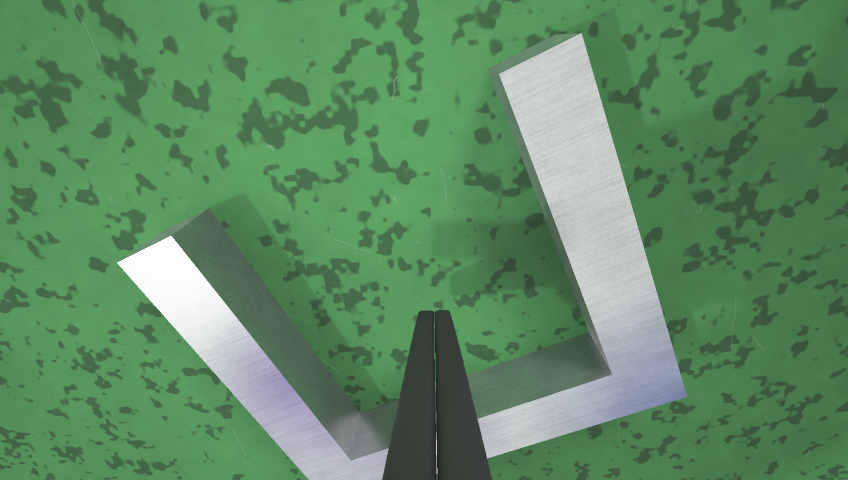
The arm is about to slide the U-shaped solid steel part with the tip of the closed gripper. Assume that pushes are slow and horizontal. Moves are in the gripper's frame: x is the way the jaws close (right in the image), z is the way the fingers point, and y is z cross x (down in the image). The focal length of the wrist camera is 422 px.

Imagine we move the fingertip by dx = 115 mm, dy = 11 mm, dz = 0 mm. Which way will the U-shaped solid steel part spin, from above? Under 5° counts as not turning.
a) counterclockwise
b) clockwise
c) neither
b

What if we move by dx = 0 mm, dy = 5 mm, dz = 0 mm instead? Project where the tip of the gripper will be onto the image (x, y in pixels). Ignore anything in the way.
(434, 331)

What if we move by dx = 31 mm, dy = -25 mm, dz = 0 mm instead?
(525, 257)
